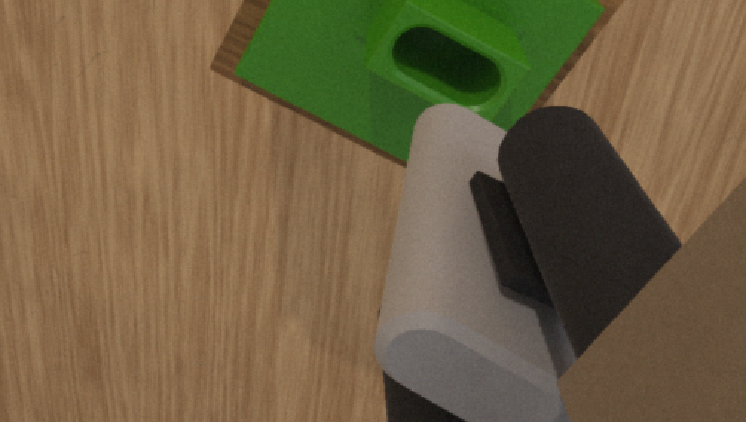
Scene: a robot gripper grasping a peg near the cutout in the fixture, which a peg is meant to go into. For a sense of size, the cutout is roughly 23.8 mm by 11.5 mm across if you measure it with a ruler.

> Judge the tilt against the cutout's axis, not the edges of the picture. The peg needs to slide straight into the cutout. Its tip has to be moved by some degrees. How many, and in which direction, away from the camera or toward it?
2 degrees, toward the camera.
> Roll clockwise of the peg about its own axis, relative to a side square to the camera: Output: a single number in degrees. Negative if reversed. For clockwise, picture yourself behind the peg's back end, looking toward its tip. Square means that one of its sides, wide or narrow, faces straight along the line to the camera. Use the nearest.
33
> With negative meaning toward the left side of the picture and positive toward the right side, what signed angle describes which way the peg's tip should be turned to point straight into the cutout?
-7°
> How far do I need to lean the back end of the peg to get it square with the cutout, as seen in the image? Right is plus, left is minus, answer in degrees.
7°
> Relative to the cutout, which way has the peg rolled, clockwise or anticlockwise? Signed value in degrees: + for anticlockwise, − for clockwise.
0
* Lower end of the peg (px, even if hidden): x=480, y=149
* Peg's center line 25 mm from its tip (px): x=479, y=242
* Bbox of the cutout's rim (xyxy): [392, 28, 501, 107]
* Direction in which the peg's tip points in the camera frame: [0.20, -0.41, 0.89]
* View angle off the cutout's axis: 24°
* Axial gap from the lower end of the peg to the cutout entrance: 32.3 mm
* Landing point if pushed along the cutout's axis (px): x=461, y=68
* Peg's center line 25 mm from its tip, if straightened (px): x=503, y=245
